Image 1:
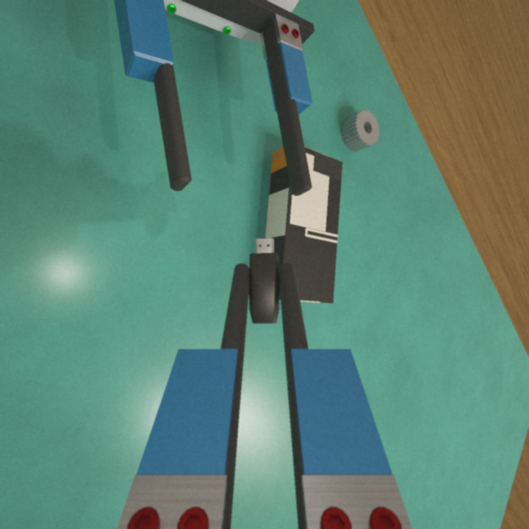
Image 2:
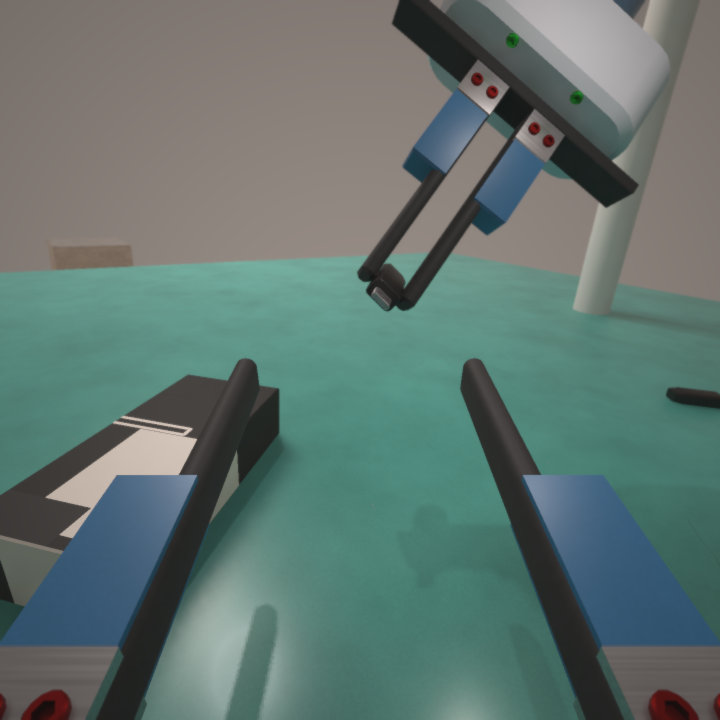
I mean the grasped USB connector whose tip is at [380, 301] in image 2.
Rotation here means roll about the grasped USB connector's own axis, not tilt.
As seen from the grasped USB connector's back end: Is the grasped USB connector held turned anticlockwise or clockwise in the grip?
Anticlockwise
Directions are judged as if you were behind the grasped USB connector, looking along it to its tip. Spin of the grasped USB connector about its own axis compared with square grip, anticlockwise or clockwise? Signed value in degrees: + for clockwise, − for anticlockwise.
-8
